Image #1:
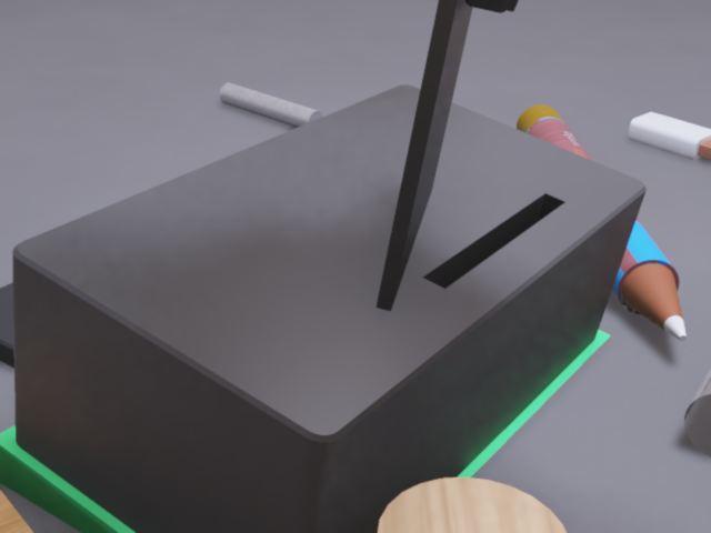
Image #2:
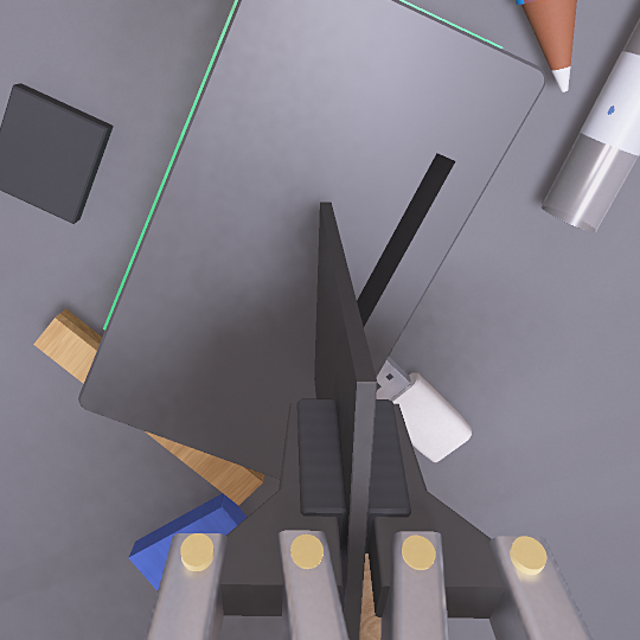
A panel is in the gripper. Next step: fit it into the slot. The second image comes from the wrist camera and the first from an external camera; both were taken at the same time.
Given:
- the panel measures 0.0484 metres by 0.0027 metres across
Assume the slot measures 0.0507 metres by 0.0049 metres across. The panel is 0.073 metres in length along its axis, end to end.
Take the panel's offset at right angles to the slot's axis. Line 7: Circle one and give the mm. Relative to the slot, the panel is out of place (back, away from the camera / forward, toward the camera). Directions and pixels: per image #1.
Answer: Forward, toward the camera, 11.6 mm

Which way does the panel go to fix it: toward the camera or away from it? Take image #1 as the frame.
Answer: Away from the camera, 11.6 mm.

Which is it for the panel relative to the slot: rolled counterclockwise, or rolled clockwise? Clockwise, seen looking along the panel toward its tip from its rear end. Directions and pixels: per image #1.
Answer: counterclockwise

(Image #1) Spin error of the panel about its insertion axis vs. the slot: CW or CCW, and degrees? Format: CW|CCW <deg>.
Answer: CCW 23.5
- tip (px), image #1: [406, 243]
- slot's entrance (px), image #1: [500, 236]
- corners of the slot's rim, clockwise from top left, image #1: [422, 277], [545, 193], [565, 202], [445, 288]
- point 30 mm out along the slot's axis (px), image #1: [537, 96]
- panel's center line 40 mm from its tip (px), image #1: [449, 43]
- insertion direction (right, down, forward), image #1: [-0.16, 0.84, 0.52]
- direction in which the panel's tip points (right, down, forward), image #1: [-0.16, 0.84, 0.52]
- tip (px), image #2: [322, 294]
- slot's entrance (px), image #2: [395, 250]
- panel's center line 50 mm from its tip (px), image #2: [342, 423]
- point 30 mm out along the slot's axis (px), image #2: [421, 310]
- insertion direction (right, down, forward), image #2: [0.01, -0.34, 0.94]
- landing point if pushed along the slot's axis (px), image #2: [322, 294]
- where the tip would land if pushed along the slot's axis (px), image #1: [406, 244]

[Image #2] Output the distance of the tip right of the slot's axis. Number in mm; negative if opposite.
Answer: -19.8

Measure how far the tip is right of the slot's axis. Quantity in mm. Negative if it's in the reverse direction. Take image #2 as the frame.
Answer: -19.8
